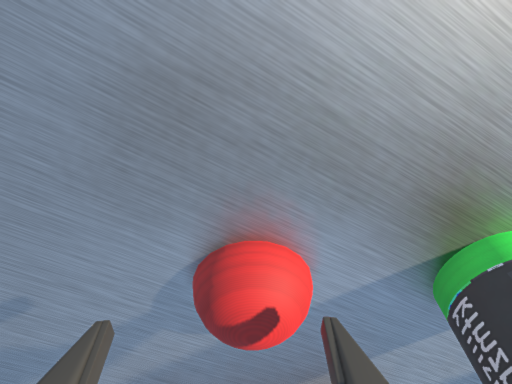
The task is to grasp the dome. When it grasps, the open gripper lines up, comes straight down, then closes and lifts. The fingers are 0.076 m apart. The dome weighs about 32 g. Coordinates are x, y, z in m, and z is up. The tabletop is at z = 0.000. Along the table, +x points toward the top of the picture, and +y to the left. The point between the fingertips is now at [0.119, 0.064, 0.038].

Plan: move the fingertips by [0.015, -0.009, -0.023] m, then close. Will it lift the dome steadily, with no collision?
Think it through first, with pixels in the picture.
Open fingertips: [145, 251] and [336, 249]
Their height above the table: 0.015 m
Way in: clear.
Between the pads: nothing. They close 0.008 m to the side of it.
Answer: No.
